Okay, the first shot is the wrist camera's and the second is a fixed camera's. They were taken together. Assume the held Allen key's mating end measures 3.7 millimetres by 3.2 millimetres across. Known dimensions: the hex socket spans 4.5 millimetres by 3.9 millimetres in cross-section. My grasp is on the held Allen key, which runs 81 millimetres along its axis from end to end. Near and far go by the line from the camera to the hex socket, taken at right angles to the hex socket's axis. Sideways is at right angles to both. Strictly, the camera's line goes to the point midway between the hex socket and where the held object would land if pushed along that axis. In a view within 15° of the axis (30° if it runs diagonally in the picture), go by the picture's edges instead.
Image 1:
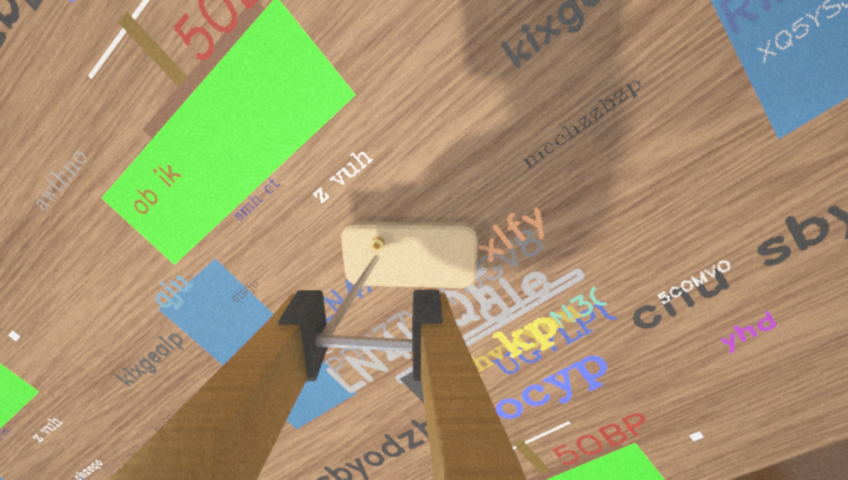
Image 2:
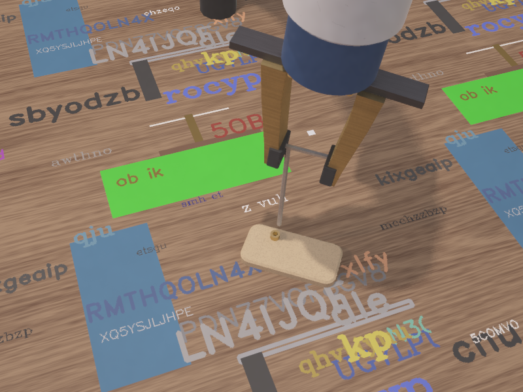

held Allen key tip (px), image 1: (376, 258)
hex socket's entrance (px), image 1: (376, 245)
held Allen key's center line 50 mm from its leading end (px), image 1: (349, 299)
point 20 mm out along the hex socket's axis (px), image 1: (368, 261)
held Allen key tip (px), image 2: (278, 224)
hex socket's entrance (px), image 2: (275, 233)
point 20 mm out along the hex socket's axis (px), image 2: (276, 218)
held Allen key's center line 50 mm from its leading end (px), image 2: (284, 177)
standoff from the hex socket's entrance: 14.2 mm
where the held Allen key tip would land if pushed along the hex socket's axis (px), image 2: (278, 235)
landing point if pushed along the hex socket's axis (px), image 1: (381, 247)
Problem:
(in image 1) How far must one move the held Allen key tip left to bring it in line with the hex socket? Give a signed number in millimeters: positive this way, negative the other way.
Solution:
2.8
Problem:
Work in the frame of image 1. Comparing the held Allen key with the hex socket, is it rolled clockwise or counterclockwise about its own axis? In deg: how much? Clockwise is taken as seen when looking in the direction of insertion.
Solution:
Hard to tell from this view: somewhere between 17° clockwise and 22° counterclockwise. A closer look or another angle would help.
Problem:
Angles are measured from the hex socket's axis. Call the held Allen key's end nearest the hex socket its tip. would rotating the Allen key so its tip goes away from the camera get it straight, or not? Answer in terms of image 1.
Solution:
no
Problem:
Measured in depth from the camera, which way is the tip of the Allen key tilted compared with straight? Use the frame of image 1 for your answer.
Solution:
Away from the camera
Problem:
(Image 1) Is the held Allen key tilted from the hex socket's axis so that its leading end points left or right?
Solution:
right
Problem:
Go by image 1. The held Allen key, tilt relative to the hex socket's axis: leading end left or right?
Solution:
right
